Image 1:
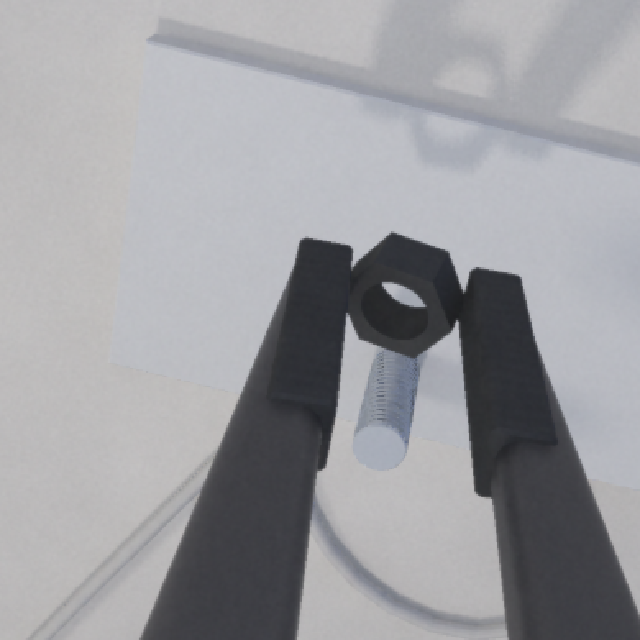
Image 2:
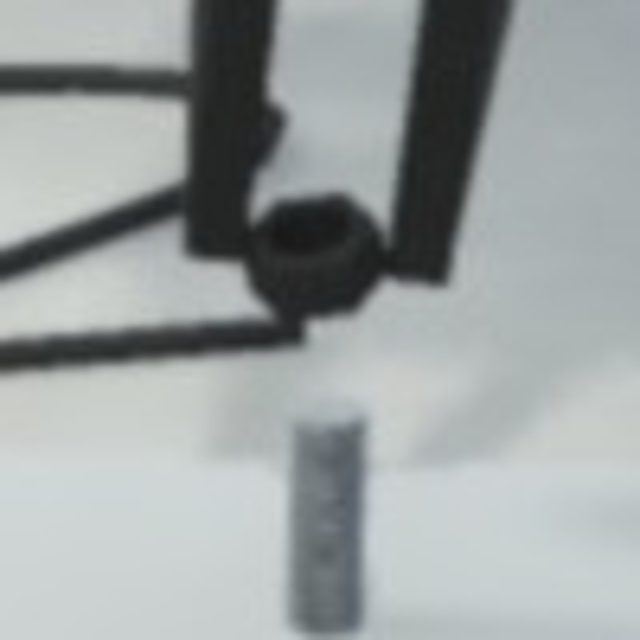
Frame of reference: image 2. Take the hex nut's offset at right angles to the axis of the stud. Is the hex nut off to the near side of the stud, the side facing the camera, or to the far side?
far
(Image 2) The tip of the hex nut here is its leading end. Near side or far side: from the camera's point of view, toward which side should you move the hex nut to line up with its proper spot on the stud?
Near side
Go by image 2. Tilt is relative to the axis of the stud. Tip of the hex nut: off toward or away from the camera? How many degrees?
Away, 15°
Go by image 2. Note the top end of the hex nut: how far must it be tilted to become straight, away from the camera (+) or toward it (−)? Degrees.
15°
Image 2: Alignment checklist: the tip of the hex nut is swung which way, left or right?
right
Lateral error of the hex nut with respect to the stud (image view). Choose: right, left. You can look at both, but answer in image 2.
Left
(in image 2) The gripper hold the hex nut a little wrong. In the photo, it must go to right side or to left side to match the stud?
Right side
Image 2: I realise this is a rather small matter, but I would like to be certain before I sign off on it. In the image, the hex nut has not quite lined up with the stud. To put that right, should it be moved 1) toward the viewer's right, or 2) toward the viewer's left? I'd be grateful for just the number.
1
